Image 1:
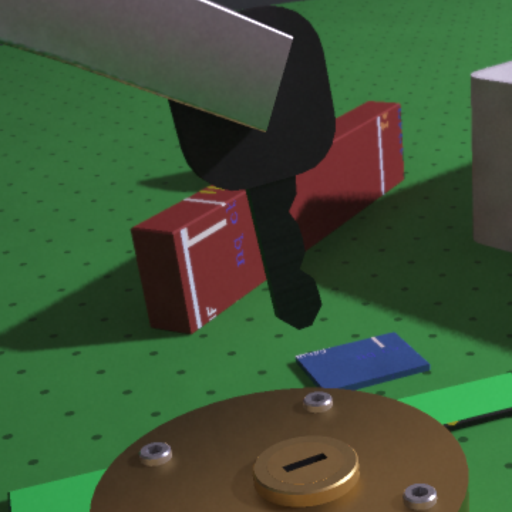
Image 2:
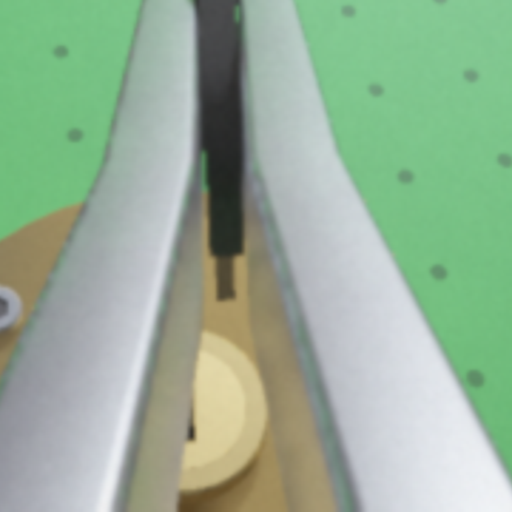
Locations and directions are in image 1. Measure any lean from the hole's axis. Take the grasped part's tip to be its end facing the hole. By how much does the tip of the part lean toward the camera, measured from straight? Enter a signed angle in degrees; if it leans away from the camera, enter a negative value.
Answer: 2°
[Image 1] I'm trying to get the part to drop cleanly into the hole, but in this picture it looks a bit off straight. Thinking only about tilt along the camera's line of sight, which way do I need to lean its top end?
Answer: Toward the camera
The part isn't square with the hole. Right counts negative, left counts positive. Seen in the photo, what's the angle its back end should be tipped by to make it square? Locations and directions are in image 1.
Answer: -5°
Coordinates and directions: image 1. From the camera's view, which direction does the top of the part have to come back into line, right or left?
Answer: Right
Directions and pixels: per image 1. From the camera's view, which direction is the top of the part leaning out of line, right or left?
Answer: Left
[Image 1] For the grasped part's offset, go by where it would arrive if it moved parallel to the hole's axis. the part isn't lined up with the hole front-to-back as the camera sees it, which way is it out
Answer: forward, toward the camera
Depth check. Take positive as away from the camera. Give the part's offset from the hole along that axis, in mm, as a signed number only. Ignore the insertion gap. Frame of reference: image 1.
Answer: -2.4
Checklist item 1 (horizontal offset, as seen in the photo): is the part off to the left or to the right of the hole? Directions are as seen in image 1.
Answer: Right
